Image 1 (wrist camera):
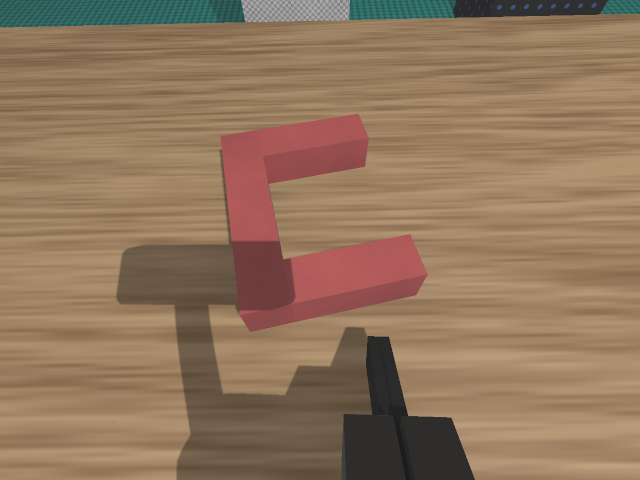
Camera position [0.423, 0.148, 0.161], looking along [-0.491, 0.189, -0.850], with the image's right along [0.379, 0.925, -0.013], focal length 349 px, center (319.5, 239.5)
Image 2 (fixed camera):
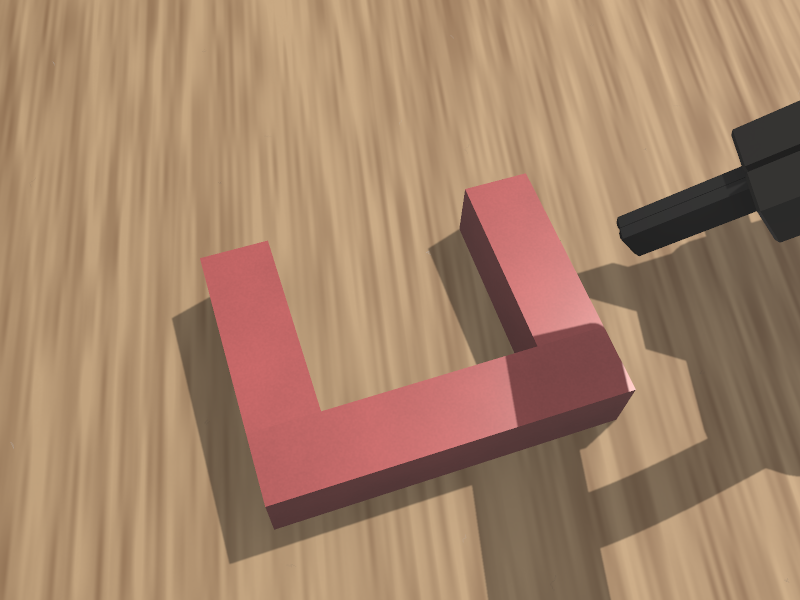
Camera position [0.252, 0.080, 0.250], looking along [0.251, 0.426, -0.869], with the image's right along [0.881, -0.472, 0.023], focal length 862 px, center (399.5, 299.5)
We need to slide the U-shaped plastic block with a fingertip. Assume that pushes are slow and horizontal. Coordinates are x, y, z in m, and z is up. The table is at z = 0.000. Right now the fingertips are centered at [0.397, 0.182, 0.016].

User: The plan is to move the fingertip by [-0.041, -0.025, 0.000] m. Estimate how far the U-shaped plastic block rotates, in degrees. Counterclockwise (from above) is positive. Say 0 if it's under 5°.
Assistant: -10

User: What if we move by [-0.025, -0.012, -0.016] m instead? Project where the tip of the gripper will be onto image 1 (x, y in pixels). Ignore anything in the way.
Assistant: [326, 317]
